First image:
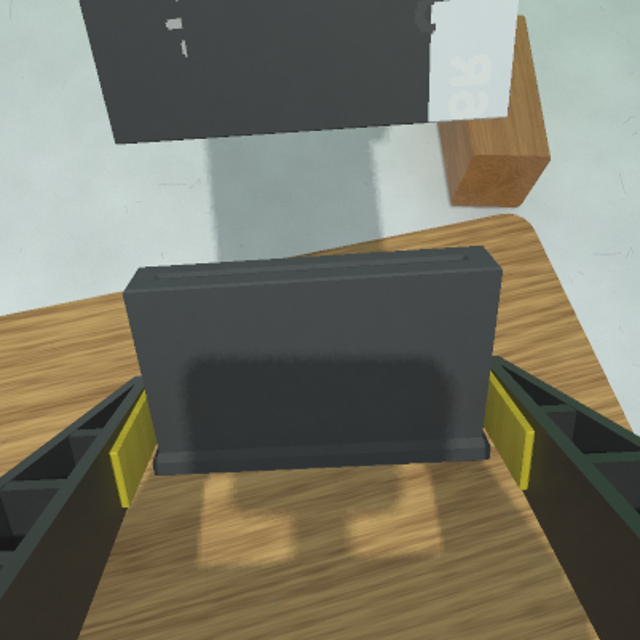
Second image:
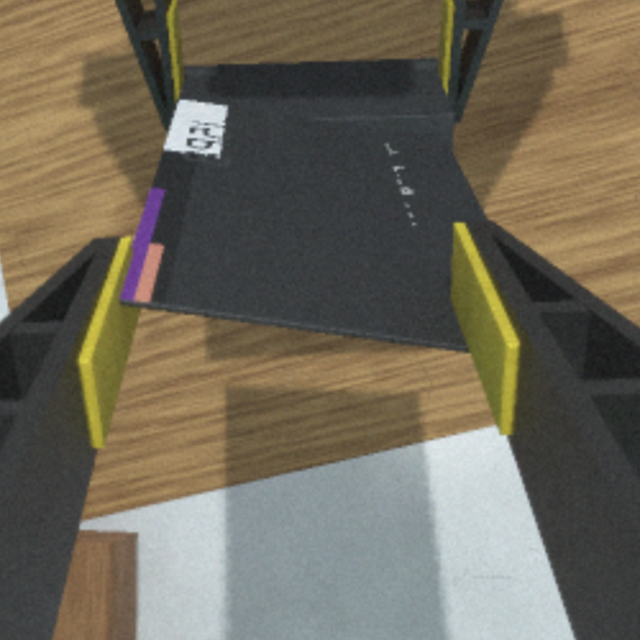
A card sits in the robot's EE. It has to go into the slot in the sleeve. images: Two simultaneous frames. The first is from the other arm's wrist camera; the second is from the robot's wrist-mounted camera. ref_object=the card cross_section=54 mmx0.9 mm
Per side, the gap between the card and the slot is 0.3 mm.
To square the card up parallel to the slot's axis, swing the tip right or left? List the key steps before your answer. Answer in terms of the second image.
Tip at (312, 120)
50 mm back along its center line: (324, 216)
If it were straight, that would be at (314, 230)
The difference has a component of 10.7 px right
At about 6.5 px/mm, that's 10.7 / 6.5 = 1.6 mm
Its rear end leans asin(1.6 / 50) = 2° that way, so its tip points left
Answer: Right
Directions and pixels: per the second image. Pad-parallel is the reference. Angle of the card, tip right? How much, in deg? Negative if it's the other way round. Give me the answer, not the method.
0
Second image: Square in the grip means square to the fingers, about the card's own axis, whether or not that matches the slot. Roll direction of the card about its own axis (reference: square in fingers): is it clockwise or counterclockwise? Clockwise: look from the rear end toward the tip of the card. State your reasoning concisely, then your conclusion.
Across its tip, its midline runs from (186, 102) to (437, 138)
Square in the fingers, that would run from (185, 127) to (441, 113)
So it's rolled about 12° clockwise
Answer: Clockwise
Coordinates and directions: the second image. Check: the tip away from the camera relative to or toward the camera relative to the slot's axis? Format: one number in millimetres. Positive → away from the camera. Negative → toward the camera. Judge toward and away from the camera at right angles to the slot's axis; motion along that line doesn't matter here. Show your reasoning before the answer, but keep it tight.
The second image: tip at (312, 120), slot at (310, 143)
The first image: tip at (297, 131), slot at (309, 267)
Let g be the gap along the axis, d the offset away from the second image's camera, and s the offset to the right in the second image
s ≈ 0.5 mm
In the second image it looks -4.5 mm out along the axis: 0.36 g + 0.93 d = -4.5
In the first image it looks 18.2 mm out along the axis: 0.94 g + 0.35 d = 18.2
Solving: g = 24.7 mm, d = -14.4 mm
Answer: -14.4
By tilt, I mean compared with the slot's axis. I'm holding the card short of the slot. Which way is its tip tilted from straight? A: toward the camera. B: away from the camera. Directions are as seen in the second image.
B
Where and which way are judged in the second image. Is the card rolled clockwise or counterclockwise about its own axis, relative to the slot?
Clockwise
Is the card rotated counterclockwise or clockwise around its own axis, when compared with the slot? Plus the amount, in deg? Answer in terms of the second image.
Clockwise, 11°
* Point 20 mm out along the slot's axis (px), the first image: (302, 148)
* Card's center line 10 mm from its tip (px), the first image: (290, 48)
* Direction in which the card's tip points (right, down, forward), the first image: [0.10, 0.82, 0.56]
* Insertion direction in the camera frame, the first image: [0.07, 0.85, 0.52]
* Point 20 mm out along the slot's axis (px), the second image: (310, 177)
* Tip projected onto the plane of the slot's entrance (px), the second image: (312, 82)
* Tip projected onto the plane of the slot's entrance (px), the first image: (307, 299)
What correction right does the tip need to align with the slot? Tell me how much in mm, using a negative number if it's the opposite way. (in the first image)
0.6
